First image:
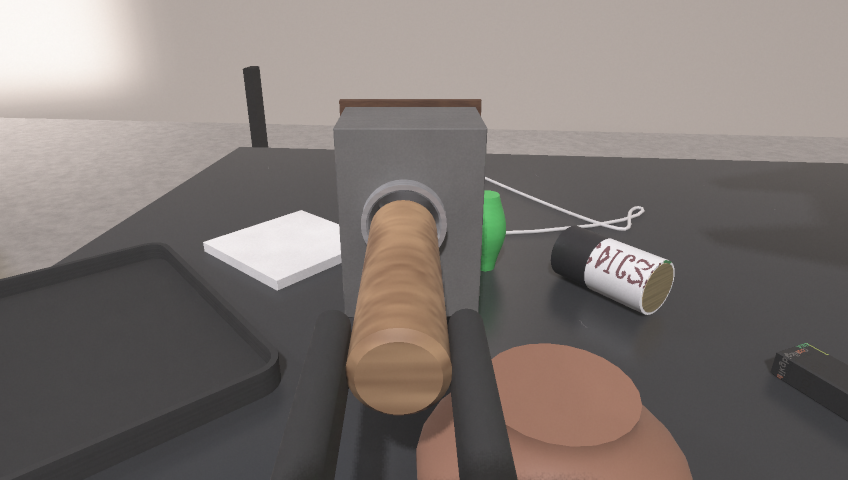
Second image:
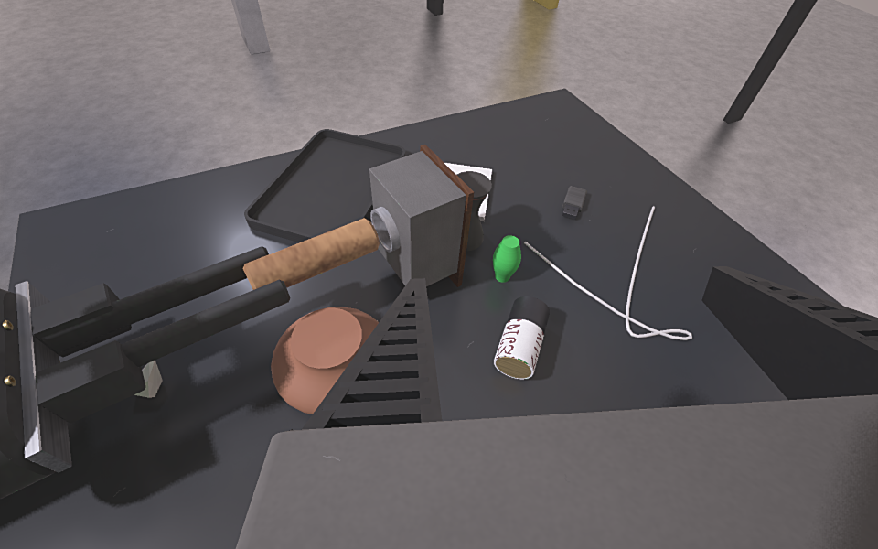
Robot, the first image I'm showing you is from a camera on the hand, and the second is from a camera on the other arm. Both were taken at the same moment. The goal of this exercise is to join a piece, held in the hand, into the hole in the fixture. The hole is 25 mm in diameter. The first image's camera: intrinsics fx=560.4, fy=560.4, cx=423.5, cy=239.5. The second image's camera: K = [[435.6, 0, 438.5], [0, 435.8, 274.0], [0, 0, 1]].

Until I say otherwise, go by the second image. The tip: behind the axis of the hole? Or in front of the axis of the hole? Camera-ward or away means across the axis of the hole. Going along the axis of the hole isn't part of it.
in front
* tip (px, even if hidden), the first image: [403, 229]
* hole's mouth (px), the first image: [403, 225]
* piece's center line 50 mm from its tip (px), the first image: [401, 304]
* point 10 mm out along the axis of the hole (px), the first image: [403, 237]
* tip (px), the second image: [372, 233]
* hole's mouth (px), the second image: [381, 231]
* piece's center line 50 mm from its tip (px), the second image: [299, 262]
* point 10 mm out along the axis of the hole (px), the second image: [367, 236]
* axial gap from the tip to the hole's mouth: 6.1 mm
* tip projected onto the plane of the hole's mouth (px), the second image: [381, 229]
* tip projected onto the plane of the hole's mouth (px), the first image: [403, 222]
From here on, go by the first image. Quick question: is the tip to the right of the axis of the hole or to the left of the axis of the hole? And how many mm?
left, 0.1 mm
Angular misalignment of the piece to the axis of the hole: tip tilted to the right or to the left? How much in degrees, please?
0°
